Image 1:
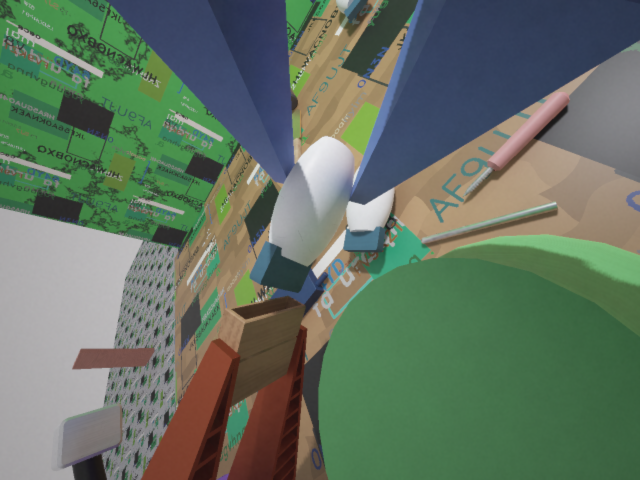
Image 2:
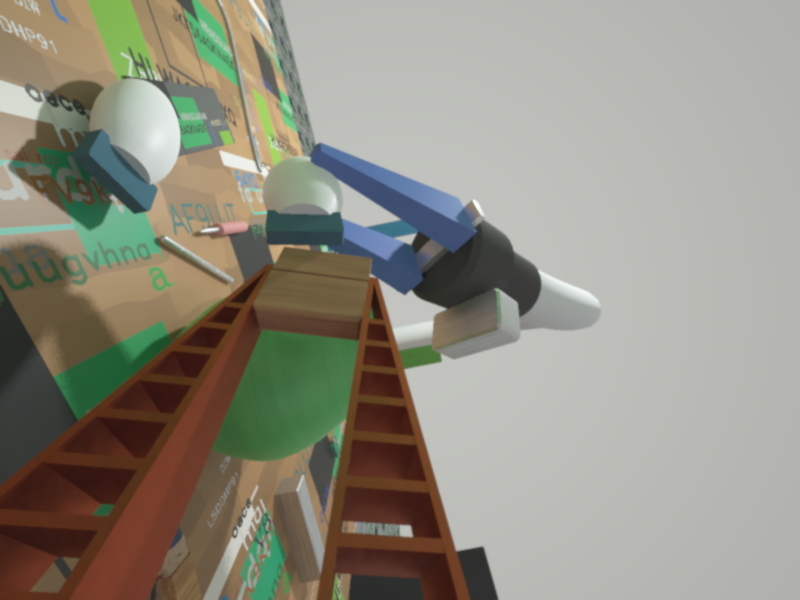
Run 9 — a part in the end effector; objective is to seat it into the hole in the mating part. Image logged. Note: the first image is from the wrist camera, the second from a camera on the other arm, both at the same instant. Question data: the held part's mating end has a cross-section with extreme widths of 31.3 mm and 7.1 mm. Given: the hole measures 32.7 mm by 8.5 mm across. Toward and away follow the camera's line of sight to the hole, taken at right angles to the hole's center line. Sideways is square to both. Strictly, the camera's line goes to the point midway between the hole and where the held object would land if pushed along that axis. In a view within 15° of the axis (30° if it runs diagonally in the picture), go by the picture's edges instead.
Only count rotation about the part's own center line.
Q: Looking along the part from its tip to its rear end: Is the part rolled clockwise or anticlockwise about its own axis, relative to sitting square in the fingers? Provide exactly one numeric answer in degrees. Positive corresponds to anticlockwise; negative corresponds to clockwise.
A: 29
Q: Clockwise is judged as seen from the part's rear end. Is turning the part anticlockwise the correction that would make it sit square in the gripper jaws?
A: Yes
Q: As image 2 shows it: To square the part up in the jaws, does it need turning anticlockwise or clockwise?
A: Clockwise
